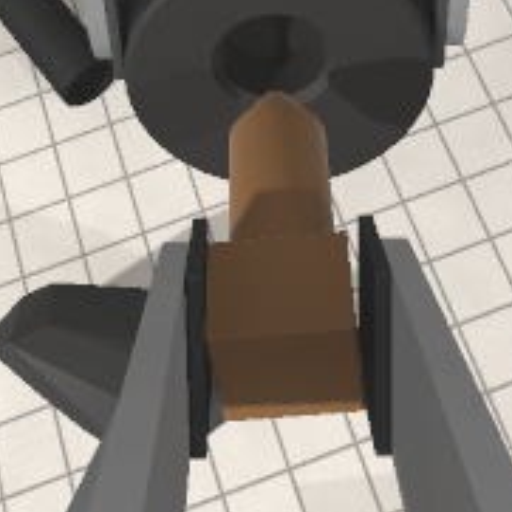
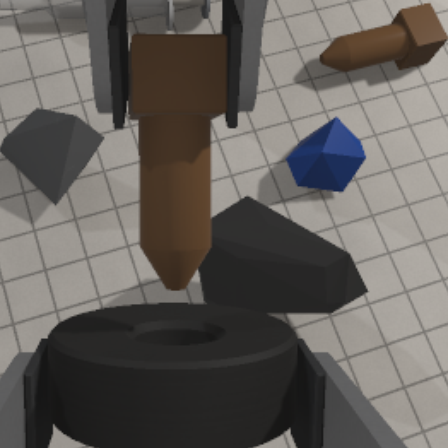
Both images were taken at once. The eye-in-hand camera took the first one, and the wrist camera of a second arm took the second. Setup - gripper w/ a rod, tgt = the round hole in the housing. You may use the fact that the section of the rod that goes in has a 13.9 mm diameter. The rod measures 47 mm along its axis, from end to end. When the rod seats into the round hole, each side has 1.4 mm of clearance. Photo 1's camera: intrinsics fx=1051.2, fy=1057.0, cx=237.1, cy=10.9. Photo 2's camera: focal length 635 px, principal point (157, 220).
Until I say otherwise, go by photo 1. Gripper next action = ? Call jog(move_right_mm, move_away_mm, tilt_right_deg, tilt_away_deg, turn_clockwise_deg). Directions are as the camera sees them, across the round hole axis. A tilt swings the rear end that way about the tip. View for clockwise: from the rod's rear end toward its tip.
jog(0.0, 0.0, 0, 0, 0)
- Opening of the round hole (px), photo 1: (274, 63)
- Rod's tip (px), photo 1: (275, 100)
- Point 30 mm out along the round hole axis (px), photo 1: (280, 208)
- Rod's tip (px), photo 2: (175, 288)
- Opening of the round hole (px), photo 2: (176, 331)
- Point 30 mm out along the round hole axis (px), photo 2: (175, 178)
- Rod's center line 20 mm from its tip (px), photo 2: (175, 186)
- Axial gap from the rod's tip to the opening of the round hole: 8.6 mm
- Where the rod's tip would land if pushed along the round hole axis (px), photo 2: (176, 331)
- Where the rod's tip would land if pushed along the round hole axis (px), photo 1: (274, 63)
